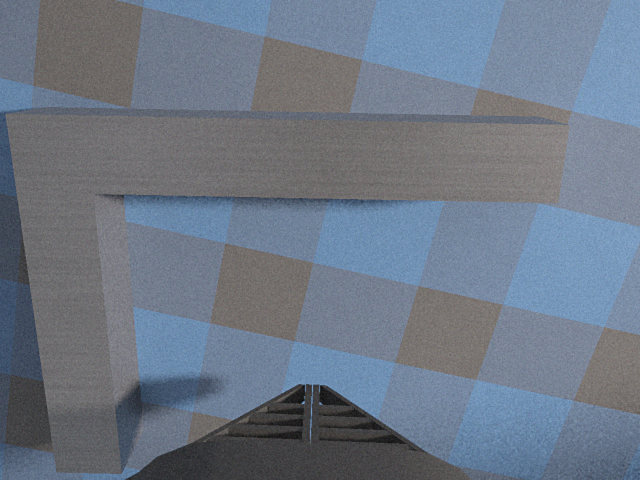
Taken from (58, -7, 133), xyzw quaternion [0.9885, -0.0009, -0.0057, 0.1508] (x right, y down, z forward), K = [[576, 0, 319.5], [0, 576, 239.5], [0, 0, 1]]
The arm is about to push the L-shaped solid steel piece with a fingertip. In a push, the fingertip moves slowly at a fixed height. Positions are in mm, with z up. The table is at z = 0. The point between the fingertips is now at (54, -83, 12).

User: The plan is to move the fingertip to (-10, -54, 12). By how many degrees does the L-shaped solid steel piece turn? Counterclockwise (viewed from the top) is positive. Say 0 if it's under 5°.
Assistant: -17

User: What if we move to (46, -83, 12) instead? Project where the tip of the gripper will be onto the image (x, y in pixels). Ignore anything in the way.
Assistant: (276, 392)

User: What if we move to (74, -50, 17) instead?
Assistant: (405, 270)

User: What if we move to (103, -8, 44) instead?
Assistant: (634, 66)

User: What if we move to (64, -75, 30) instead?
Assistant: (359, 404)

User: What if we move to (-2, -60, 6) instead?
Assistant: (77, 292)
